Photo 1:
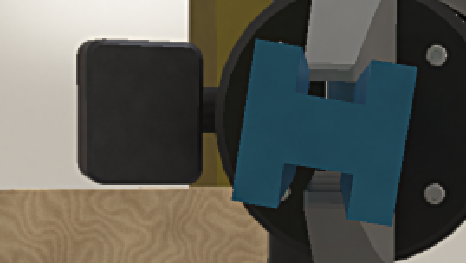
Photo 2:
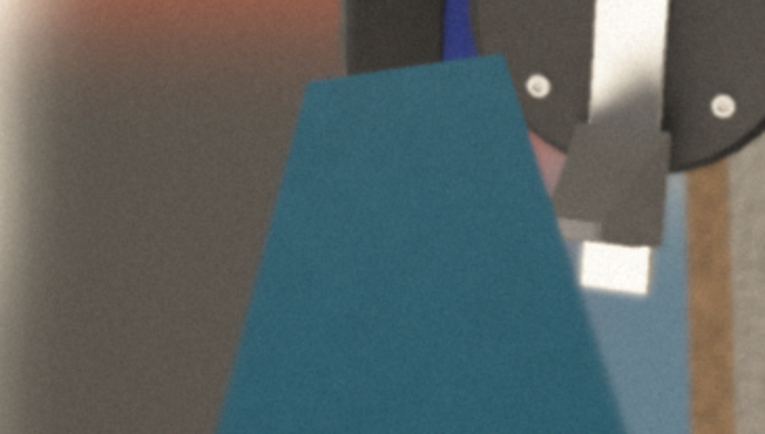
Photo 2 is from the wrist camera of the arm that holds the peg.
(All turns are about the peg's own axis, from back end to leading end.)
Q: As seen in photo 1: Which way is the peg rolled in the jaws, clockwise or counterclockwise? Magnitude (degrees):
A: Clockwise, 8.9°

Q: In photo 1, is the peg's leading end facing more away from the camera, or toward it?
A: Toward

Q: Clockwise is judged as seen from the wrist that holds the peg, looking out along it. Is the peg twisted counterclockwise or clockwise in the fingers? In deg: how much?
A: Counterclockwise, 8.9°
